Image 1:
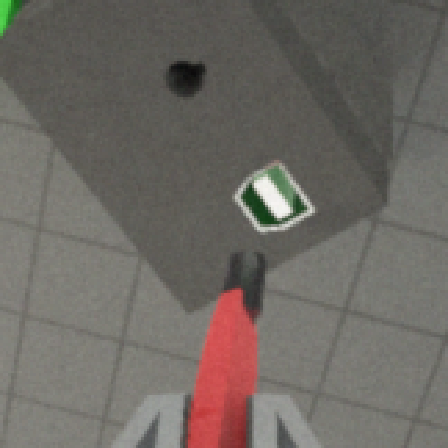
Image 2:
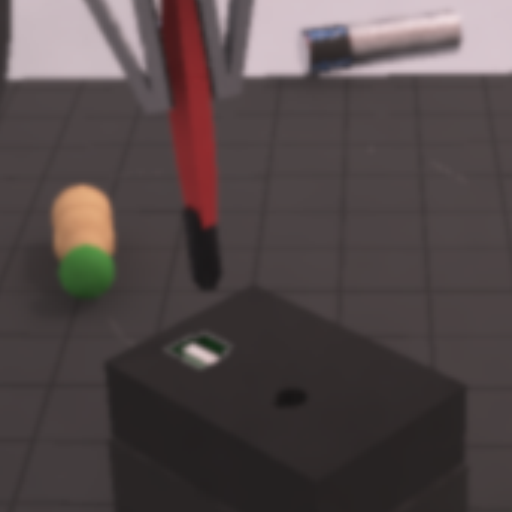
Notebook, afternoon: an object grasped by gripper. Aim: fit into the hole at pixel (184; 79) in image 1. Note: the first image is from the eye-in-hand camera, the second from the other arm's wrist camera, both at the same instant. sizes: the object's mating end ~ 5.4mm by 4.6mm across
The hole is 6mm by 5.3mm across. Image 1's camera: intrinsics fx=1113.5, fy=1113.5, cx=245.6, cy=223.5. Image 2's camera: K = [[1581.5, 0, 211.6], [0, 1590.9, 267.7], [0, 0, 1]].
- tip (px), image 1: x=245, y=256
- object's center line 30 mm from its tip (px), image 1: x=226, y=392
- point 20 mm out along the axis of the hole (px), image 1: x=156, y=135
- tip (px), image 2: x=210, y=288
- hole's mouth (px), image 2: x=291, y=397
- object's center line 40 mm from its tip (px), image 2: x=184, y=59
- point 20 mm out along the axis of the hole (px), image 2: x=287, y=286
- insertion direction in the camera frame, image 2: [0.05, 0.87, 0.48]
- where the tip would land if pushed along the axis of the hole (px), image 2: x=212, y=334
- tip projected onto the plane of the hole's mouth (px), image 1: x=253, y=226
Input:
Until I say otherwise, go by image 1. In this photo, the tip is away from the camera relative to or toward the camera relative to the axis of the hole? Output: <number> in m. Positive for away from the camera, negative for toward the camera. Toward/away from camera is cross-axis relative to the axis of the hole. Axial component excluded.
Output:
0.0175
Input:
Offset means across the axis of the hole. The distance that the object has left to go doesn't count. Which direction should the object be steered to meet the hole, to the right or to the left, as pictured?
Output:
It should be steered to the left.
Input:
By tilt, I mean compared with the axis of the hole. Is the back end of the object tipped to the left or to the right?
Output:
right
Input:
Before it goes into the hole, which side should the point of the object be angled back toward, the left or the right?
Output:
It should be angled back toward the right.
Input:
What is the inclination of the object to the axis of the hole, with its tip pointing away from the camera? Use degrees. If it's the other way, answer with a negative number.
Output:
-1.2
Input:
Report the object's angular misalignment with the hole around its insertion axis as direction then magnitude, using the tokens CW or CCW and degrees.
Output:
CW 10.8
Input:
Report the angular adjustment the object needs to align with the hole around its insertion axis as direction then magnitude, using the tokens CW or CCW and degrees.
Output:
CCW 10.8
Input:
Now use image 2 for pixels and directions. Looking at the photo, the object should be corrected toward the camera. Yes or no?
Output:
Yes
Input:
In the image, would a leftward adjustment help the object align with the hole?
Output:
No
